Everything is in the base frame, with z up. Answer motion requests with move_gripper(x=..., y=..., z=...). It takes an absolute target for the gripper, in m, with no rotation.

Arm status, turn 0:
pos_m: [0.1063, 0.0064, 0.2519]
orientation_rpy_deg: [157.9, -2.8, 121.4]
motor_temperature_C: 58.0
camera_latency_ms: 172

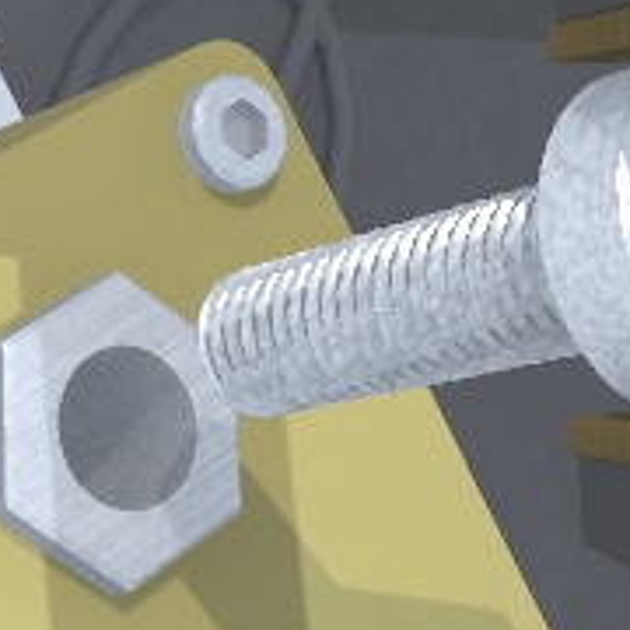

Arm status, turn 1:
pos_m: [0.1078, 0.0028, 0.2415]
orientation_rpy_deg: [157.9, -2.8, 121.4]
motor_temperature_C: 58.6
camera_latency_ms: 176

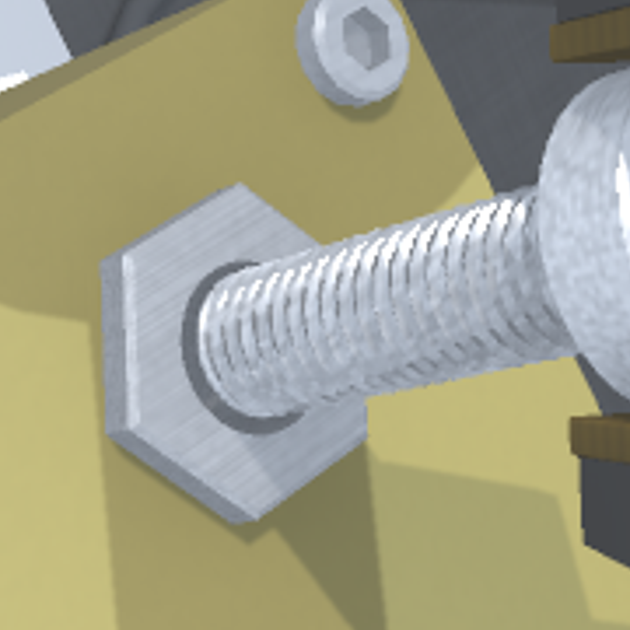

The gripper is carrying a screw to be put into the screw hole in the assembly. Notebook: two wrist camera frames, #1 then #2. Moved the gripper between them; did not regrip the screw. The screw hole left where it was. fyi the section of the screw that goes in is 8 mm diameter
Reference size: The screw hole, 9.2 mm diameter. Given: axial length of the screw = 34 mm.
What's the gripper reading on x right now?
0.1078
